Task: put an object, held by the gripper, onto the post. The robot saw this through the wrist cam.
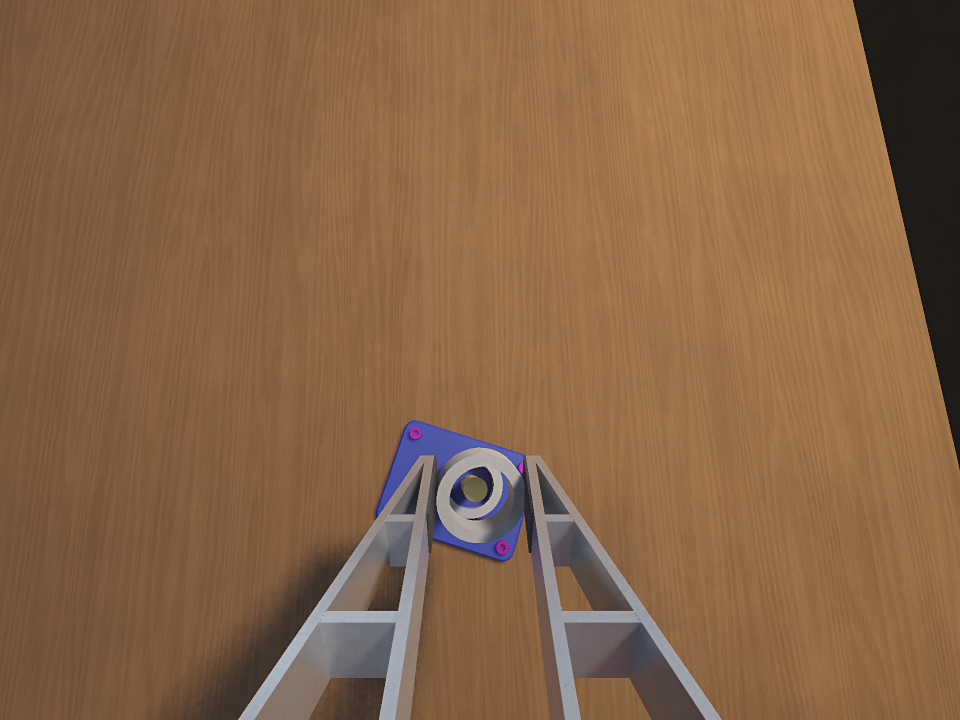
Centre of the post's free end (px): (475, 489)
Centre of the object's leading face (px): (477, 490)
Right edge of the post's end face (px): (487, 489)
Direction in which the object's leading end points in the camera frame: [-0.16, -0.07, 0.98]
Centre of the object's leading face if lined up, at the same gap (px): (476, 490)
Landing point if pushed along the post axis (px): (476, 489)

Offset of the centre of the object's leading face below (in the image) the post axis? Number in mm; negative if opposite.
-0.1

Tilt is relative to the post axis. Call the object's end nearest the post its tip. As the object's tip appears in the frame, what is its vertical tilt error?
Tip tilted up

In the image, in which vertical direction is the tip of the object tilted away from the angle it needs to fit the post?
Up
